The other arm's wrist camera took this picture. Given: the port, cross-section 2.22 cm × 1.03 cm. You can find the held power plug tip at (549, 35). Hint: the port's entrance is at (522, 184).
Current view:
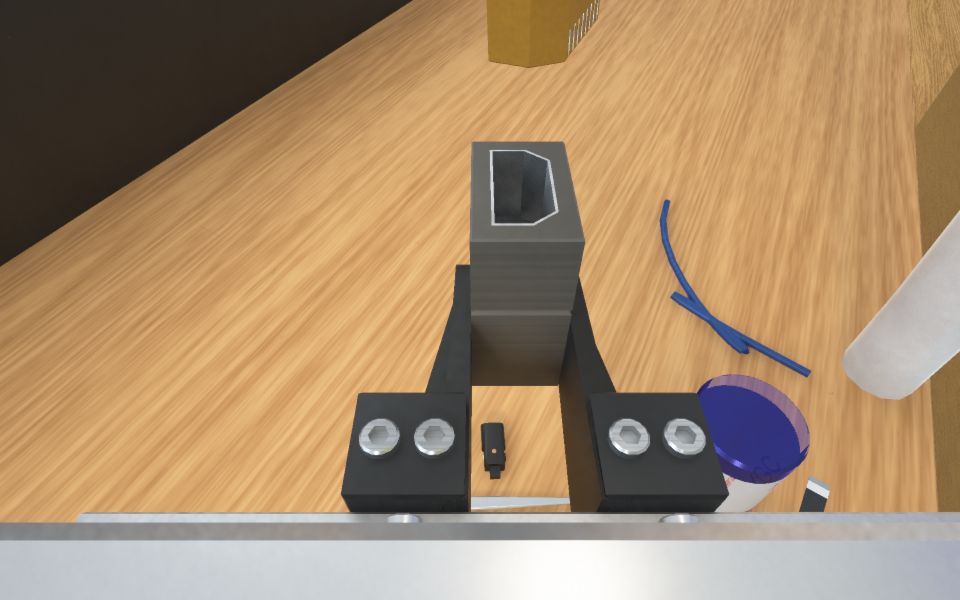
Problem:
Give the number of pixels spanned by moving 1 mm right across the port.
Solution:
5.6
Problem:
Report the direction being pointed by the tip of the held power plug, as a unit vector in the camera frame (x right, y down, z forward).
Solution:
[0.05, 0.66, 0.75]
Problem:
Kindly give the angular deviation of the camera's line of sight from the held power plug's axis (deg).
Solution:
68°
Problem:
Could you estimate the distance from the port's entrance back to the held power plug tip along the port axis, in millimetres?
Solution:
24 mm
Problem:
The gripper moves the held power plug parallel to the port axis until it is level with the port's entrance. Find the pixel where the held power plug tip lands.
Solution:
(536, 174)
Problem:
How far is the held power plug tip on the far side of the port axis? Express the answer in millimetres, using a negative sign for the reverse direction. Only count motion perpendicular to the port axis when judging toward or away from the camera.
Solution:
+3
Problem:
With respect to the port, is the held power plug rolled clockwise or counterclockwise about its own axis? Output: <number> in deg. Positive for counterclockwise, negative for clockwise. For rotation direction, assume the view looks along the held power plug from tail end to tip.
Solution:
-25
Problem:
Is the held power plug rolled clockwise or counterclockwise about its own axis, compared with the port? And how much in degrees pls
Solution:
Clockwise, 25°
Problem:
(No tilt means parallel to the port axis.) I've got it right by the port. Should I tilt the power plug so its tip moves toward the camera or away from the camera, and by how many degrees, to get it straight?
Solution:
Tip toward the camera, 2°
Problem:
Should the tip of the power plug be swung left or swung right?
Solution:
It should be swung left.
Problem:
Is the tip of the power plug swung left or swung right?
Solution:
It's swung right.
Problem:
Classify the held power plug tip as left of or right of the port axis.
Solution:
Right
